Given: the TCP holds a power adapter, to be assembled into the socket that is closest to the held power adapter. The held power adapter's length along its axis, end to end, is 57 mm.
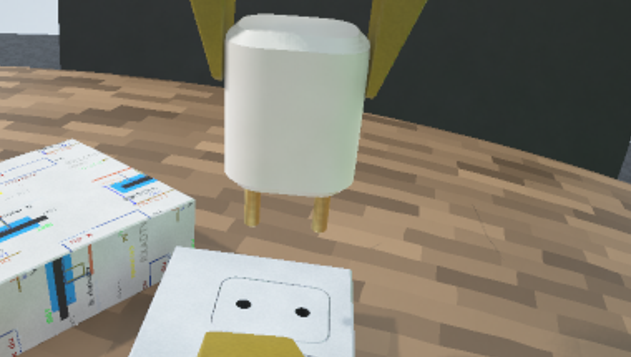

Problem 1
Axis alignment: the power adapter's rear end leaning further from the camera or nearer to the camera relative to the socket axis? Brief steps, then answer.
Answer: If it were straight, the power adapter would be seen about 61° from end-on
It's seen about 56° from end-on
Its rear end leans 61 - 56 = 5° nearer to the camera, so its lower end points further from the camera
So: nearer
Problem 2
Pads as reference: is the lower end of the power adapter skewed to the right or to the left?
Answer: right
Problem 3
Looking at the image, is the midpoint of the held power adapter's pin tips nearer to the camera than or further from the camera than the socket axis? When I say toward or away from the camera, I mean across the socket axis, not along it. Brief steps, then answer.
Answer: Lower end at (285, 226), socket at (273, 308)
Gap along the axis ≈ 32.5 mm
Pushed straight in, it lands at (273, 316)
Its miss has a component of 8.3 px nearer to the camera
Scale that way ≈ 1.93 px/mm
Offset = 8.3 / 1.93 = 4.3 mm
So: nearer
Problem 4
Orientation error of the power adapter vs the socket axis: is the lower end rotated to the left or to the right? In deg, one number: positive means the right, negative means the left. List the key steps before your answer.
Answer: Lower end at (285, 226)
50 mm back along its center line: (297, 54)
If it were straight, that would be at (306, 51)
The difference has a component of 8.5 px to the left
At about 4.16 px/mm, that's 8.5 / 4.16 = 2.0 mm
Its rear end leans asin(2.0 / 50) = 2° that way, so its lower end points to the right
So: 2
